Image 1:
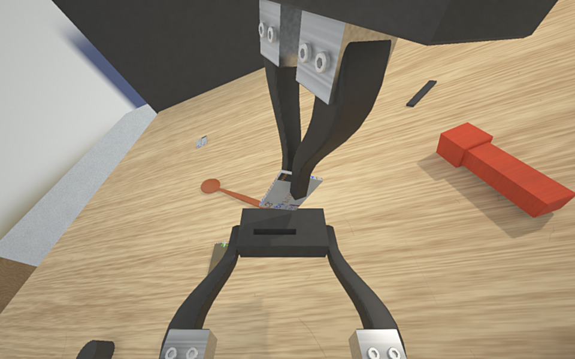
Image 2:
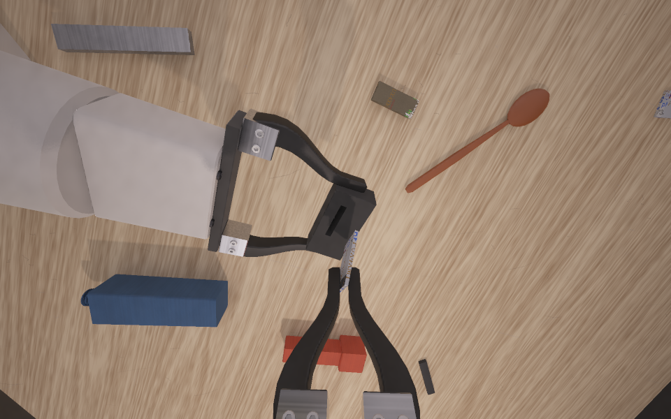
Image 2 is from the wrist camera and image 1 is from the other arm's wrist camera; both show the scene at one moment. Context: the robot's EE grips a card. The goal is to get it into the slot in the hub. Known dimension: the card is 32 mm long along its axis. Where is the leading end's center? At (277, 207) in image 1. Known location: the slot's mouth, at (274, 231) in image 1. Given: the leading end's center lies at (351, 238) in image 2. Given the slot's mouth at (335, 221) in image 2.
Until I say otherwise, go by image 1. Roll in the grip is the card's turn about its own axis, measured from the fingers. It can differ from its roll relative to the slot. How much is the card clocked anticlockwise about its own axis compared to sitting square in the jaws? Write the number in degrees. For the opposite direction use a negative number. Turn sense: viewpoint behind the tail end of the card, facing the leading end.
-14

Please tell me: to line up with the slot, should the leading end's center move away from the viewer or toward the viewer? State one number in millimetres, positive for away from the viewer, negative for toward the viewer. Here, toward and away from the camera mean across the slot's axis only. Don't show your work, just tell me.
-11.8

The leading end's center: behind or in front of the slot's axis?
Behind

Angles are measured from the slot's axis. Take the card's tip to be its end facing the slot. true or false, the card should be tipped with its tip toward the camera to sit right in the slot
true

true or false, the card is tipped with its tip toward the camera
false

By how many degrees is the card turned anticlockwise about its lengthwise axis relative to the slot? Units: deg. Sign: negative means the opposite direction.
9

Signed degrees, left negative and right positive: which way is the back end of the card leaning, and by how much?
+24°

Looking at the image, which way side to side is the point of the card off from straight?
Left

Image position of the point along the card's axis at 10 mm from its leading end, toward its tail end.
(284, 198)

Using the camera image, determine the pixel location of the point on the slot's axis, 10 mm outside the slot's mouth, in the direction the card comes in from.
(274, 223)

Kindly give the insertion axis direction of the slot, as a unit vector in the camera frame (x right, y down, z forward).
[0.00, 0.68, 0.73]

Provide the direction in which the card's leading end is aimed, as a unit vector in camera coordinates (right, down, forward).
[-0.41, 0.59, 0.69]

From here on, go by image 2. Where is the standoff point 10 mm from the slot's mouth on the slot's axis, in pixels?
(334, 232)

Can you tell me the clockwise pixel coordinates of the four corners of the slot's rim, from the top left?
(340, 205), (346, 207), (330, 236), (324, 234)

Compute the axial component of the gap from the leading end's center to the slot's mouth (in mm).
8.3 mm

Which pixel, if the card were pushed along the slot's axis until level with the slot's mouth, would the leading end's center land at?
(351, 229)

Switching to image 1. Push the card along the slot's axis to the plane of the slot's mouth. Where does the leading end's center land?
(278, 214)

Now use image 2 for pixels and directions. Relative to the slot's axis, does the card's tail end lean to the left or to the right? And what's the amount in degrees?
Left, 12 degrees

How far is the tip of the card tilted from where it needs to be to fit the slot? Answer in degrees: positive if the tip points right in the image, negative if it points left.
+12°

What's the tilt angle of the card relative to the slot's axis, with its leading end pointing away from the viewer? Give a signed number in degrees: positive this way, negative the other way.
-22
